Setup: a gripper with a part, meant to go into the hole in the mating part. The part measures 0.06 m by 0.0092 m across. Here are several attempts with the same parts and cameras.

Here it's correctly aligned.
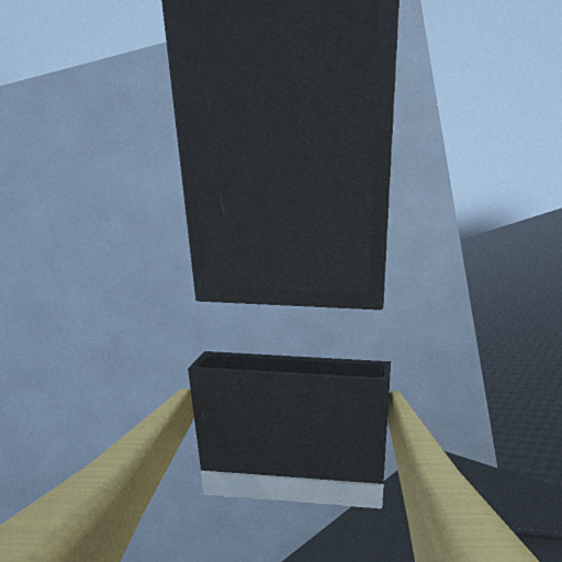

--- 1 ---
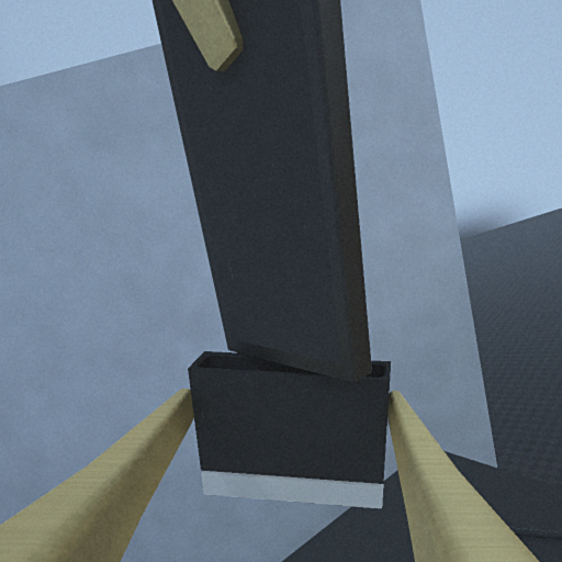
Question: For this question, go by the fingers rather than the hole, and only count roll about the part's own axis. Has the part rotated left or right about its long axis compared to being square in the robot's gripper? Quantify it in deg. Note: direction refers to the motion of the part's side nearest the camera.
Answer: 0 deg
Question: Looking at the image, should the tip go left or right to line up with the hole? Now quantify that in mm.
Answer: Left, 0.6 mm
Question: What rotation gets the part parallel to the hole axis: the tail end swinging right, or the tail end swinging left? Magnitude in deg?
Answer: Right, 7 deg
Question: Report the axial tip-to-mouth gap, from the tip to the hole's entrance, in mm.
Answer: 3.1 mm

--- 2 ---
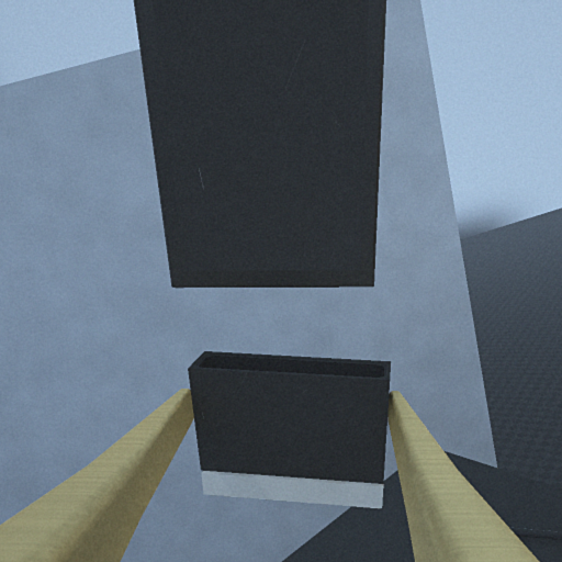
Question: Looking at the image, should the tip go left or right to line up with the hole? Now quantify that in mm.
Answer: Right, 4.4 mm
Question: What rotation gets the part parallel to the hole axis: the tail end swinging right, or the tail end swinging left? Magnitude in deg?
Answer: 0 deg
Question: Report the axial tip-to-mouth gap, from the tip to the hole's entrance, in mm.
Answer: 29.0 mm

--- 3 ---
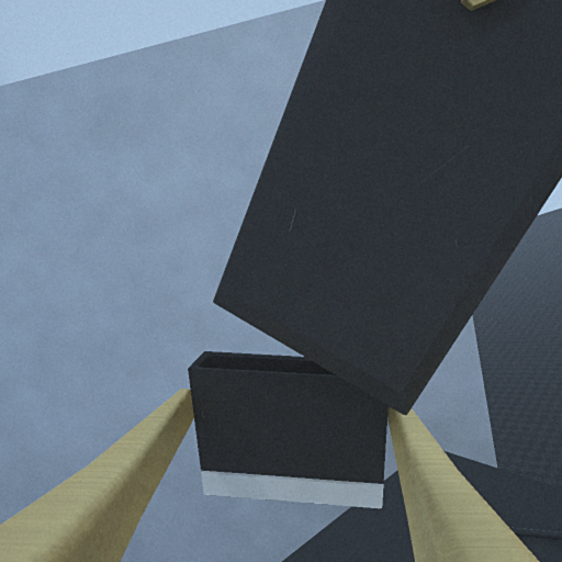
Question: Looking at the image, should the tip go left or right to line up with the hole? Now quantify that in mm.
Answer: Left, 6.5 mm
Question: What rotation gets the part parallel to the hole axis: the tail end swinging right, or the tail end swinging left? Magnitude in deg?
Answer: Left, 25 deg
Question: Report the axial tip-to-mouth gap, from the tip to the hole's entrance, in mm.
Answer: 16.1 mm

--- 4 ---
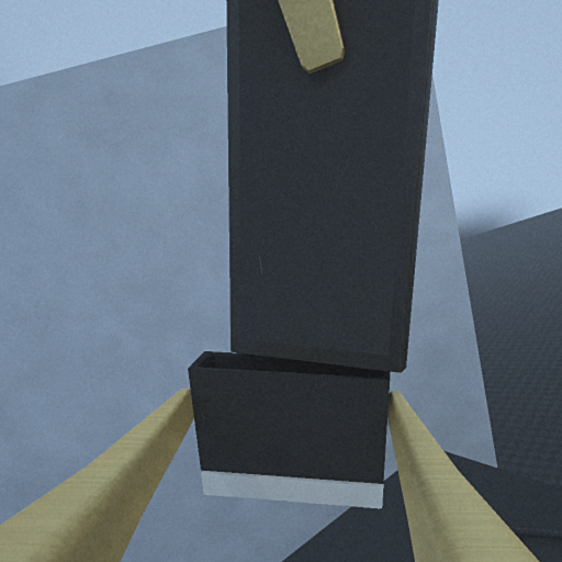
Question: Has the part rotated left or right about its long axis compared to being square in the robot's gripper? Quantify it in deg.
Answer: Left, 12 deg
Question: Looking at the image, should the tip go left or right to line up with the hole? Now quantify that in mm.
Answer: Left, 8.0 mm
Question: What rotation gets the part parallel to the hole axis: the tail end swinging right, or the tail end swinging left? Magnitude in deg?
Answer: Left, 3 deg
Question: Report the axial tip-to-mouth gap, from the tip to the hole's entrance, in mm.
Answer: 3.1 mm

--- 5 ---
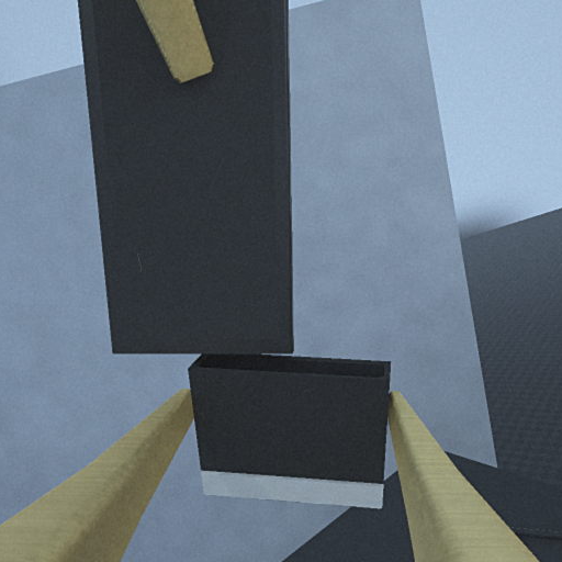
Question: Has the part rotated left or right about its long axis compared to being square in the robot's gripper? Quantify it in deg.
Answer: Left, 22 deg
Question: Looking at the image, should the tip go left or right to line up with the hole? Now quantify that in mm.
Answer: Right, 28.6 mm
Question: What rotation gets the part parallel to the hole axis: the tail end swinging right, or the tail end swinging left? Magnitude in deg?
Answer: Left, 2 deg
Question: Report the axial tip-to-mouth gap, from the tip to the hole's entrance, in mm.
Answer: 2.8 mm

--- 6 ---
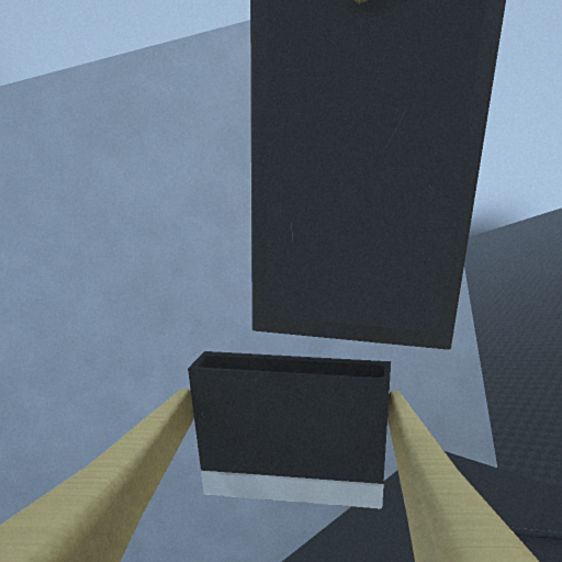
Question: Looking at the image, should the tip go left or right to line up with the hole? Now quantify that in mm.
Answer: Left, 19.1 mm
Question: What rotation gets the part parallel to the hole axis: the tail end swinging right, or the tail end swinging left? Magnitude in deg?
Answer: Left, 3 deg
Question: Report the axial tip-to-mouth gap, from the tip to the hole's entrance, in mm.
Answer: 15.0 mm

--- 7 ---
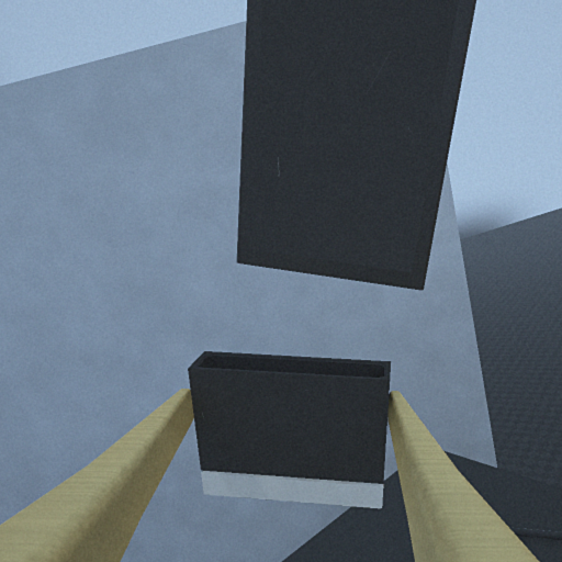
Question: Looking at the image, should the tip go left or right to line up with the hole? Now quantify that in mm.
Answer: Left, 13.1 mm
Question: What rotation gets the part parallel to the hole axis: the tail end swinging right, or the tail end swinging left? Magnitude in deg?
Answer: Left, 6 deg
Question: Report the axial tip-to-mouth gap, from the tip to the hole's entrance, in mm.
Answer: 29.9 mm
